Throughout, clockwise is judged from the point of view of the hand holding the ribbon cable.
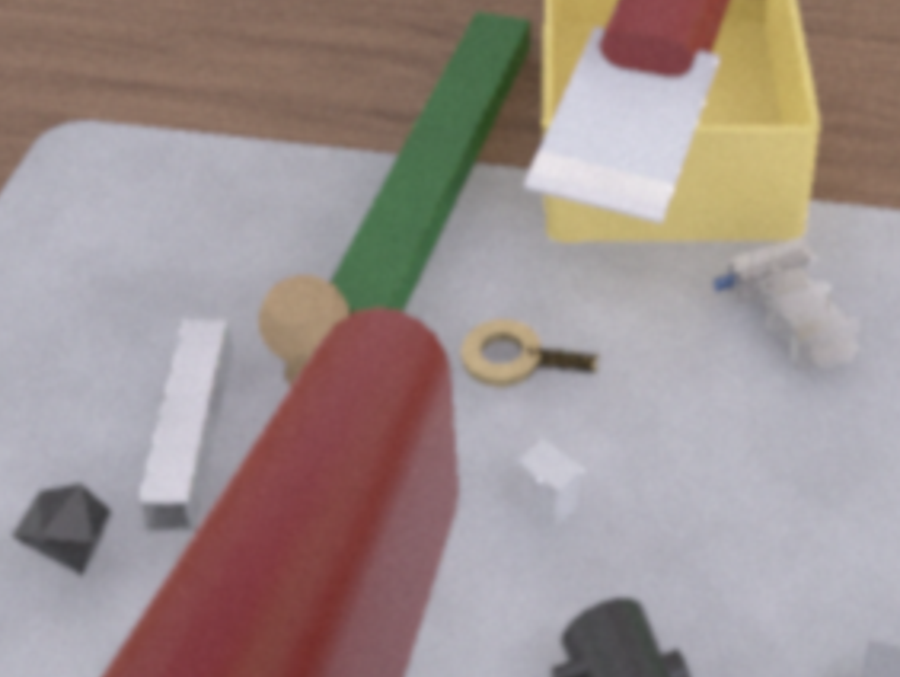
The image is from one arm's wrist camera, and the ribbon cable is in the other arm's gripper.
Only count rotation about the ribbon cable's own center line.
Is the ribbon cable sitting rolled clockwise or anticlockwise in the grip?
anticlockwise

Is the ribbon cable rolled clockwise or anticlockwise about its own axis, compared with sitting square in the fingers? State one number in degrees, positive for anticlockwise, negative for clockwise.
4
